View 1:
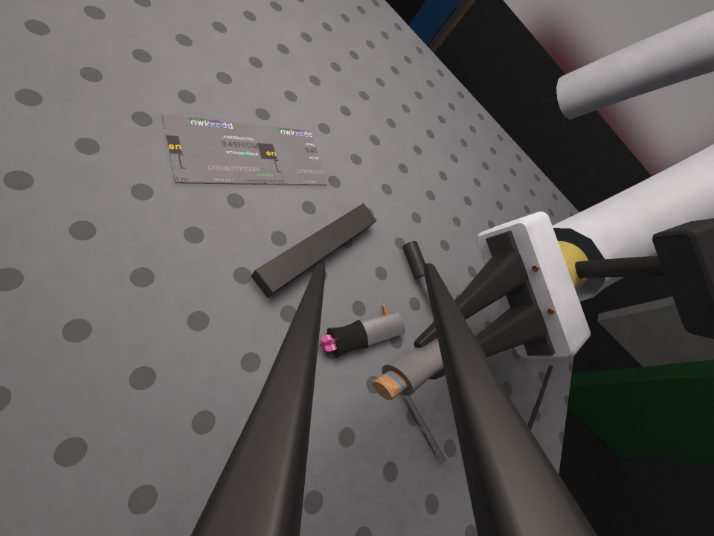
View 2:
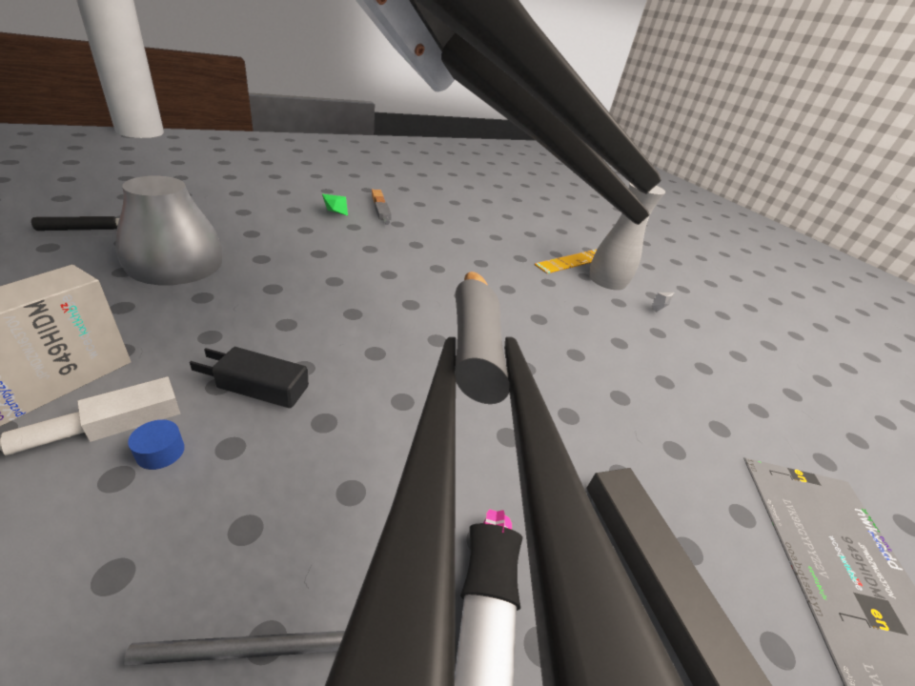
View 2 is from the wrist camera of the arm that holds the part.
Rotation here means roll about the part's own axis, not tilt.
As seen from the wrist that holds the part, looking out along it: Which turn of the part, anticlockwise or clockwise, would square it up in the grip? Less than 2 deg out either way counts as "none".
Clockwise

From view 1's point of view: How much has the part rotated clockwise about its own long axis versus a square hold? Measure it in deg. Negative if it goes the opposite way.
31
